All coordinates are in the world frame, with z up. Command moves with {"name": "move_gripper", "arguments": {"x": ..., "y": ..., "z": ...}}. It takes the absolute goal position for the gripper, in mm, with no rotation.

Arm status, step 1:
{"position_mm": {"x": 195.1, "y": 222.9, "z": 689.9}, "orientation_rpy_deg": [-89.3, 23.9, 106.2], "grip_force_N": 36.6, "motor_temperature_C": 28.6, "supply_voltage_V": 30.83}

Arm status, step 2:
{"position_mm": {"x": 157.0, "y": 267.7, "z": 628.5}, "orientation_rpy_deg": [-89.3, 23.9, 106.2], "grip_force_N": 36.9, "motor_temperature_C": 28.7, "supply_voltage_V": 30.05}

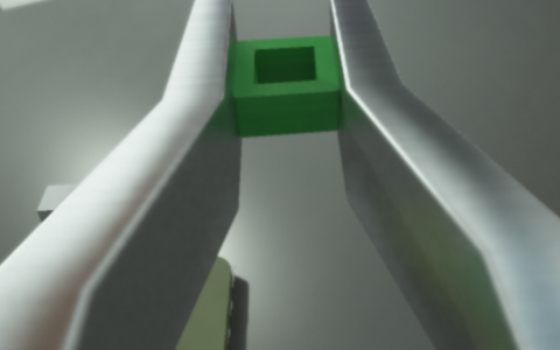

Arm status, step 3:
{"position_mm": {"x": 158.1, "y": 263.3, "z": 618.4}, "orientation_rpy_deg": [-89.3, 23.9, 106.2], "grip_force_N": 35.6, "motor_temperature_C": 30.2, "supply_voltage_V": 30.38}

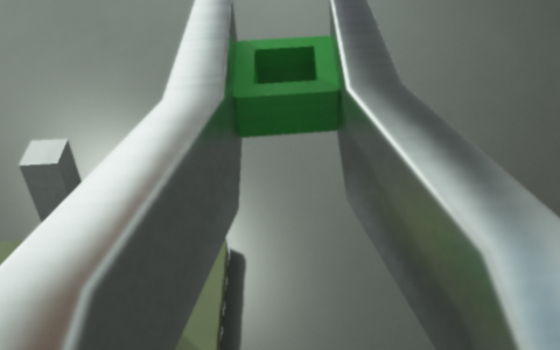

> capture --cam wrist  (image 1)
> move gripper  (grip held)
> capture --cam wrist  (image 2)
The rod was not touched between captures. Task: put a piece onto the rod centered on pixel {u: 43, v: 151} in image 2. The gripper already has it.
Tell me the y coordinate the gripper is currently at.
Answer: 263.3
